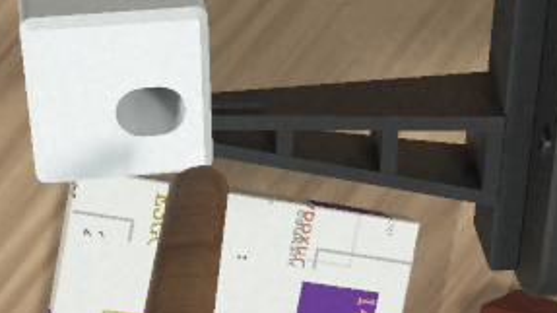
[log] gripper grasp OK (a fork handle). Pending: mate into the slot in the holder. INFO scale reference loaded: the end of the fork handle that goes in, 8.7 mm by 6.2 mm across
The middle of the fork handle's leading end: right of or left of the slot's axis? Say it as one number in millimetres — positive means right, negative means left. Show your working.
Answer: Leading end at (200, 177), slot at (150, 111)
Gap along the axis ≈ 28.5 mm
Pushed straight in, it lands at (179, 84)
Its miss has a component of 33.8 px right
Scale that way ≈ 6.2 px/mm
Offset = 33.8 / 6.2 = 5.5 mm
Answer: 5.5
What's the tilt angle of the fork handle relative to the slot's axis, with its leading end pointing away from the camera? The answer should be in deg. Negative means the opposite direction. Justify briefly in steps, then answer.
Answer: If it were straight, the fork handle would be seen about 33° from end-on
It's seen about 25° from end-on
Its rear end leans 33 - 25 = 8° toward the camera, so its leading end points away from the camera
Answer: 8
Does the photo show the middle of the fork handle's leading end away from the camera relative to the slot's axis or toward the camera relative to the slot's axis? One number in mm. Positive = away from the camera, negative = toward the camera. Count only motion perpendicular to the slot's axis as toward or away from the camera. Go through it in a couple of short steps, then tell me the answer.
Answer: Leading end at (200, 177), slot at (150, 111)
Gap along the axis ≈ 28.5 mm
Pushed straight in, it lands at (179, 84)
Its miss has a component of 21.9 px toward the camera
Scale that way ≈ 5.41 px/mm
Offset = 21.9 / 5.41 = 4.0 mm
Answer: -4.0
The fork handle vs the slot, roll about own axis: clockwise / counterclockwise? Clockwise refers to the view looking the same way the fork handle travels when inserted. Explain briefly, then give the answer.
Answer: Across its leading end, its midline runs from (183, 179) to (218, 175)
Matched to the slot, that would run from (182, 177) to (218, 177)
So it's rolled about 6° counterclockwise
Answer: Counterclockwise
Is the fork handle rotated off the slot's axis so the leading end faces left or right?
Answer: Right
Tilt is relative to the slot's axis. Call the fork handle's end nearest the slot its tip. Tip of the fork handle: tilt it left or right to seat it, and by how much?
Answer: Left by 9°
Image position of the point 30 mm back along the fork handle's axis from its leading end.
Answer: (184, 276)
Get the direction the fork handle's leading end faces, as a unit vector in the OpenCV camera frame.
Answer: [-0.01, -0.45, 0.89]
